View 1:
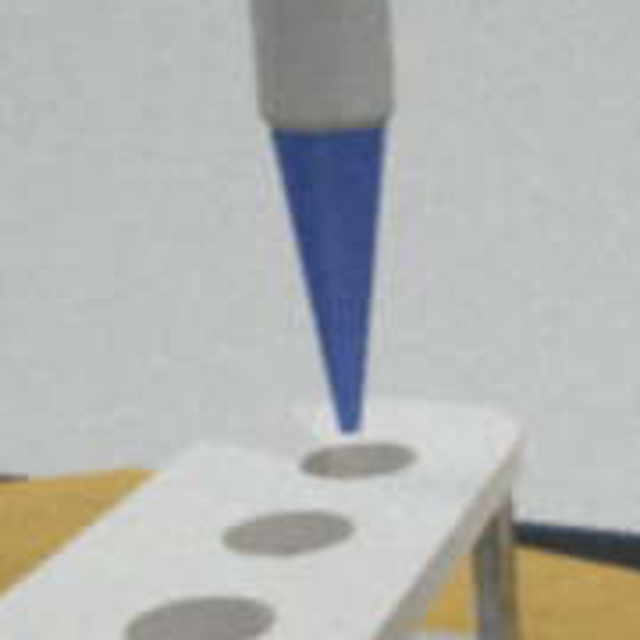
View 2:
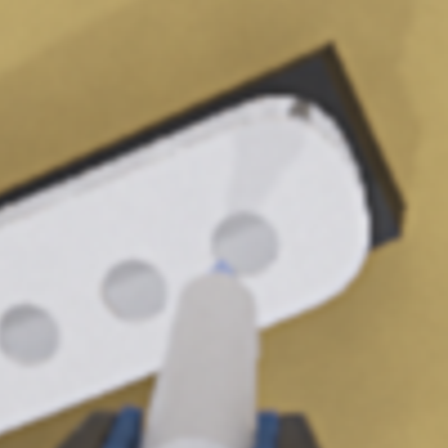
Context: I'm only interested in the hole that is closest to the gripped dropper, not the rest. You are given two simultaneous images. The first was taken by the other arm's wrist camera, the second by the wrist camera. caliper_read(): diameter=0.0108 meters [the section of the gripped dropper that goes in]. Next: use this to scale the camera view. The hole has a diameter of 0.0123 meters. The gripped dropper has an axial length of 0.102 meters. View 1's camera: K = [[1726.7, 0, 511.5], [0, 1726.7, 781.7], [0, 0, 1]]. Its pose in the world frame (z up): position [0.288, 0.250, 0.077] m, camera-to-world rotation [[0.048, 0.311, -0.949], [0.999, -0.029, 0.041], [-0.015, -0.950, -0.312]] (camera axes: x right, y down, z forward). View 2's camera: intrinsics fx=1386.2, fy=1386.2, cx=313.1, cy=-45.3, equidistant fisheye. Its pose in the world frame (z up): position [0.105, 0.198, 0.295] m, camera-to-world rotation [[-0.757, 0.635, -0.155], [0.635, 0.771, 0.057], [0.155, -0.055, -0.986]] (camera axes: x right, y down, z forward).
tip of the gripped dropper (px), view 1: [349, 430]
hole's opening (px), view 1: [358, 460]
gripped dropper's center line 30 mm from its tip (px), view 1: [326, 104]
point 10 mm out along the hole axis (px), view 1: [349, 362]
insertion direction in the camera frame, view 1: [0.05, 0.88, 0.47]
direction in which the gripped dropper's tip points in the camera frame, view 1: [0.03, 0.90, 0.44]
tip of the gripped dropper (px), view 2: [221, 265]
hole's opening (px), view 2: [244, 245]
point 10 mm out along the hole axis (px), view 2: [241, 258]
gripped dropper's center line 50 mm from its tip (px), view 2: [211, 351]
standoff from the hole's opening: 4 mm
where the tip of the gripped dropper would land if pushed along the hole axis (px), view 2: [223, 259]
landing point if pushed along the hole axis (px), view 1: [354, 474]

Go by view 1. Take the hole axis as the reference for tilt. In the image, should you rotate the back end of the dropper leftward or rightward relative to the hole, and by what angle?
Leftward, 1.5°

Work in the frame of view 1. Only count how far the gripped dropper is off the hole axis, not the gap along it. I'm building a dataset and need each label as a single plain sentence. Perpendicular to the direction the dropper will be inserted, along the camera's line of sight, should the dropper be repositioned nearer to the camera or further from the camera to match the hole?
It should be repositioned further from the camera.

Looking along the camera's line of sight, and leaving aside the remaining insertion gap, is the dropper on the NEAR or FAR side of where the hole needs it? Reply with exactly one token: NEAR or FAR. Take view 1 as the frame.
NEAR

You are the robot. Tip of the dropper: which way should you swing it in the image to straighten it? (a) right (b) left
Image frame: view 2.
a

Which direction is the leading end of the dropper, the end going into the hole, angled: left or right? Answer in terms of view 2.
left
